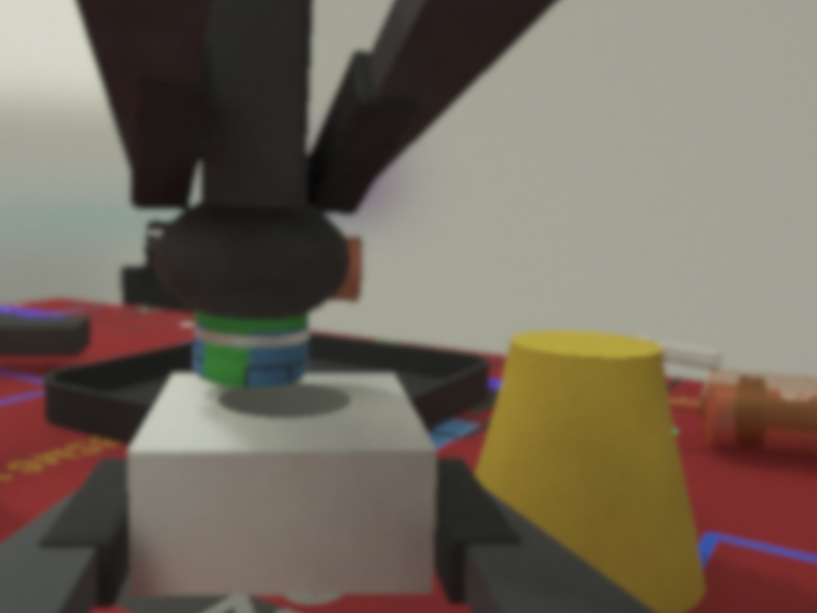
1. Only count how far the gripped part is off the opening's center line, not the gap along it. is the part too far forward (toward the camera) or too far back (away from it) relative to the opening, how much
too far back, 4.5 mm
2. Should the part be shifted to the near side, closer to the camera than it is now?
Yes
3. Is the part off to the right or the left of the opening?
It's off to the left.
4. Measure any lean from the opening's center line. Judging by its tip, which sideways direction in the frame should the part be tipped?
Right
